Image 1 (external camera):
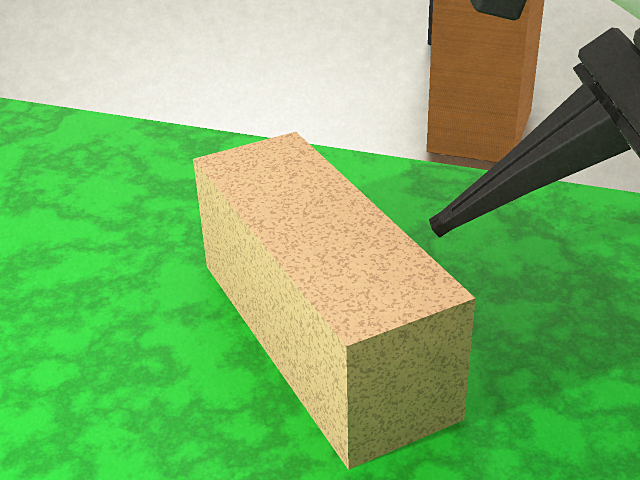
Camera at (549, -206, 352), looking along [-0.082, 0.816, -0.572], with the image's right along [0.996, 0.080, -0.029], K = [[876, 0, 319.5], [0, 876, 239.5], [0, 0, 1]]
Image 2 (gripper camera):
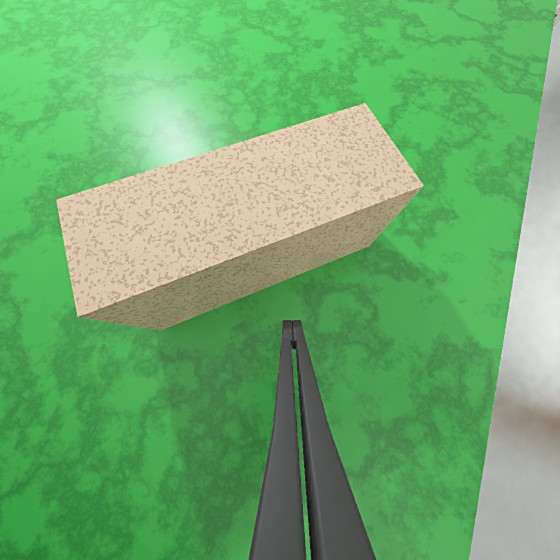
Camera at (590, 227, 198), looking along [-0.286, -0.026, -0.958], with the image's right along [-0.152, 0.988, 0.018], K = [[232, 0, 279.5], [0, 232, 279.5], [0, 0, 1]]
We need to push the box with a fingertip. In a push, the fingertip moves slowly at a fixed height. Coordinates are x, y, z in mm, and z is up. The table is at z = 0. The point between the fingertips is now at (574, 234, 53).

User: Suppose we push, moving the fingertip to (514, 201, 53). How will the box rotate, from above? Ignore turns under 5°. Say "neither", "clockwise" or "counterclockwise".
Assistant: neither

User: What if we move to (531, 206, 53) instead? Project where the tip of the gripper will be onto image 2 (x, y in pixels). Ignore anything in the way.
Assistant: (258, 253)

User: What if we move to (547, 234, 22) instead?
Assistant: (293, 293)
